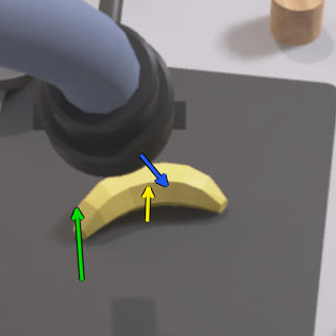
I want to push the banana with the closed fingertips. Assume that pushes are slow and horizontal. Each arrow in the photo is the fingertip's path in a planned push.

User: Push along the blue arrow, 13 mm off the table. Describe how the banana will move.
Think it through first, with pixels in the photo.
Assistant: The push goes from (141, 155) to (165, 184).
In the photo, it goes mostly down.
The center of mass is at (146, 192).
The push's line passes right of the center of mass.
Pushing down, right of the center of mass, turns it clockwise.
Answer: It slides, and turns clockwise by about 30° (seen from above).
